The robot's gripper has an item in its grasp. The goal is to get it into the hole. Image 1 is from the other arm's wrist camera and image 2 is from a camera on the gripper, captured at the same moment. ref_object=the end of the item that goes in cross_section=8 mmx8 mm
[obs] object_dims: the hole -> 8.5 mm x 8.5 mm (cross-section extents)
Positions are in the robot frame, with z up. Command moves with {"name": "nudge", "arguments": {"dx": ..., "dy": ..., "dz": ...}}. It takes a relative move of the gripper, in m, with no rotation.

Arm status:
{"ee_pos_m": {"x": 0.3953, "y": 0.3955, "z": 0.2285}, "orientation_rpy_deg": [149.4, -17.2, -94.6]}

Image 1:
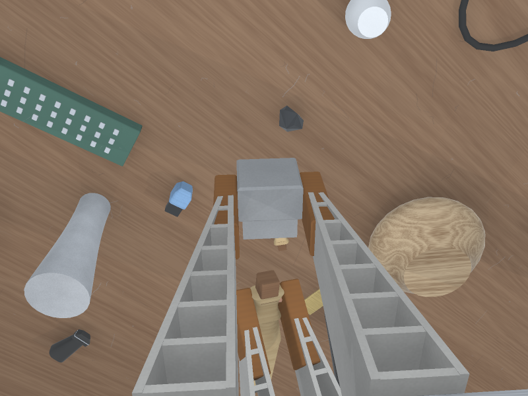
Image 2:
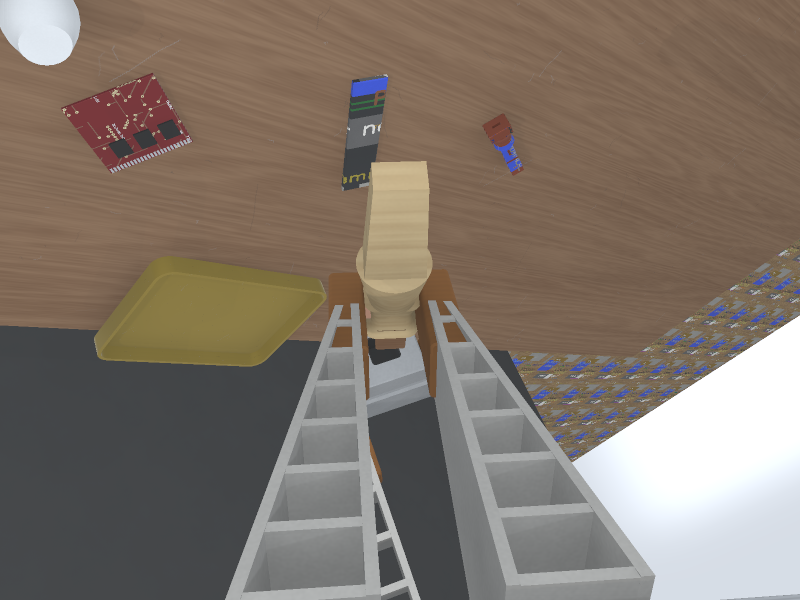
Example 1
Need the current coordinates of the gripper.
{"x": 0.3953, "y": 0.3955, "z": 0.2285}
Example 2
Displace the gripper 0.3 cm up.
{"name": "nudge", "arguments": {"dx": 0.0000, "dy": 0.0000, "dz": 0.0030}}
